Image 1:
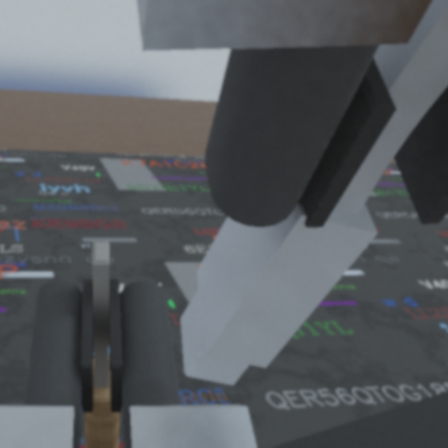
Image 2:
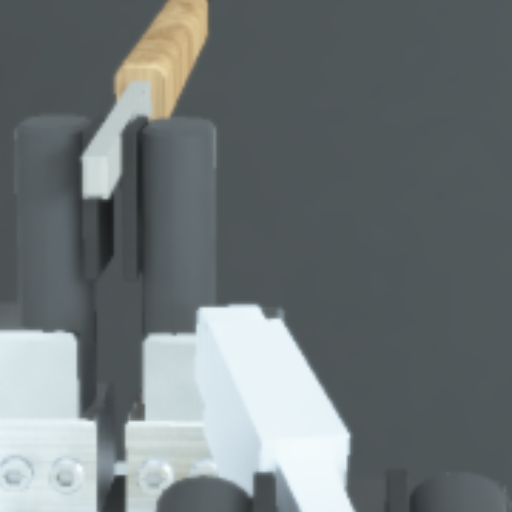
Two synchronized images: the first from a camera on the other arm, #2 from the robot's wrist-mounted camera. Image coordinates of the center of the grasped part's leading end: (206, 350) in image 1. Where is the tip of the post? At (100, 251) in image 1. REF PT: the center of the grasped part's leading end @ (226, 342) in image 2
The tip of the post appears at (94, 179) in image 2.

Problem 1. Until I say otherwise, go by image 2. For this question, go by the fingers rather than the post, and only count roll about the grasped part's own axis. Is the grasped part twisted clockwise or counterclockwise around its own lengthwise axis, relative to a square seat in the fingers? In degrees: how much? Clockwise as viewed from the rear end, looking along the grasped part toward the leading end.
5 deg clockwise
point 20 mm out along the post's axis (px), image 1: (100, 179)
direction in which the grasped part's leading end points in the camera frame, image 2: [-0.27, -0.30, 0.92]
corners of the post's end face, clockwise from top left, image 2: (81, 158), (105, 159), (106, 199), (83, 198)
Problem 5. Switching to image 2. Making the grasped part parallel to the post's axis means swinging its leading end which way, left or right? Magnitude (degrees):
15 deg right
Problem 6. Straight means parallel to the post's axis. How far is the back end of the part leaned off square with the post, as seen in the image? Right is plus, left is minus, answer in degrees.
15°
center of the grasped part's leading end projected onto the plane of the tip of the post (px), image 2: (227, 338)
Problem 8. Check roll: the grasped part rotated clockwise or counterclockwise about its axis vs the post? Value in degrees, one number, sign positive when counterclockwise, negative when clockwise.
-3
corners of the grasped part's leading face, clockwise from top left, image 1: (180, 317), (226, 326), (234, 386), (184, 376)
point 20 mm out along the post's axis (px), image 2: (66, 226)
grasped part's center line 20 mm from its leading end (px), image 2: (257, 408)
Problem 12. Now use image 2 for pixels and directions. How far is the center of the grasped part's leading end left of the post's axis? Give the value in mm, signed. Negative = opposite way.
-25.0
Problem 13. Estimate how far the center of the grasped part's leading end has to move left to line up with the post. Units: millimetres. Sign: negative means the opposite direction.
25.0
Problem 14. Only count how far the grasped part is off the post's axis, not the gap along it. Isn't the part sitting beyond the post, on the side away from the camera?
Yes
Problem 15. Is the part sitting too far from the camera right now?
Yes
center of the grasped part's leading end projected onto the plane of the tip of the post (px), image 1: (205, 354)
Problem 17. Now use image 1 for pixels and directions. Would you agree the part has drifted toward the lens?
Yes
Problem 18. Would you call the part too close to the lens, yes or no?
Yes
